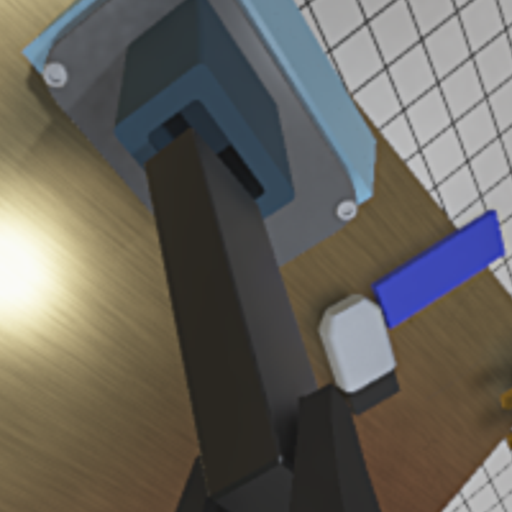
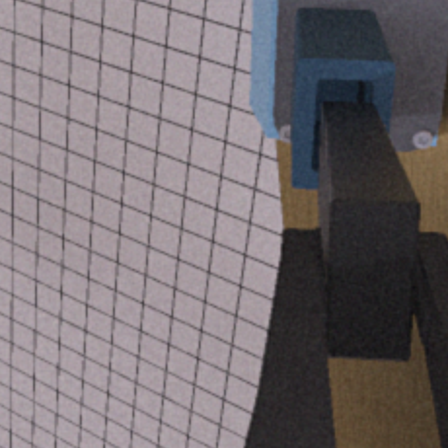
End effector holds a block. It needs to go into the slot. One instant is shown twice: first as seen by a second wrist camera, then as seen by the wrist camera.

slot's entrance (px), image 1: (207, 165)
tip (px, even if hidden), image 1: (203, 184)
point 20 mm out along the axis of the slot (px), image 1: (209, 207)
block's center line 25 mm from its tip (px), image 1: (222, 258)
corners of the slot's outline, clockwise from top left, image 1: (144, 136), (197, 96), (267, 192), (216, 225)
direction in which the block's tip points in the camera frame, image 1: [-0.21, -0.78, 0.59]
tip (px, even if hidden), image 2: (345, 150)
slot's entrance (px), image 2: (341, 127)
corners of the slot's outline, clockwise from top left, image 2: (317, 78), (374, 80), (365, 174), (311, 171)
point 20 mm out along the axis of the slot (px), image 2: (346, 159)
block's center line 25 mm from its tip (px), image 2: (350, 176)
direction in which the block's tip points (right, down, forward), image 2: [0.05, -0.19, 0.98]
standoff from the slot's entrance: 11 mm
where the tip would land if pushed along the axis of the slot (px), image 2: (343, 132)
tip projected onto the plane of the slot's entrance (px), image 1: (202, 160)
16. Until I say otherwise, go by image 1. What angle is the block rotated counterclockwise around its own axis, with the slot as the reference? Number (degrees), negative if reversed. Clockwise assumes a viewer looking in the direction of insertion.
1
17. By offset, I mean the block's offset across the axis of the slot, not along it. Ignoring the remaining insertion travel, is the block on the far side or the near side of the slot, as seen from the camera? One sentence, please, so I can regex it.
It is on the near side.
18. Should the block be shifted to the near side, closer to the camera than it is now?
No
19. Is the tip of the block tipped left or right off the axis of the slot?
left
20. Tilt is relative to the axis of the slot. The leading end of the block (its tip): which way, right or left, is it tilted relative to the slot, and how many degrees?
Left, 8°
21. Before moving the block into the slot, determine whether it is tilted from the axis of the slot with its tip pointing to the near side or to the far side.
near side
